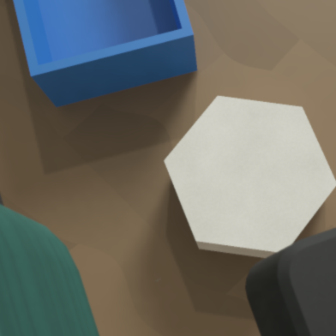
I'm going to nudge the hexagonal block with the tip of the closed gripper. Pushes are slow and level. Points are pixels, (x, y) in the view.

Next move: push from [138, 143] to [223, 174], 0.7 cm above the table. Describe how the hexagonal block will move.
It slides along with almost no turn.
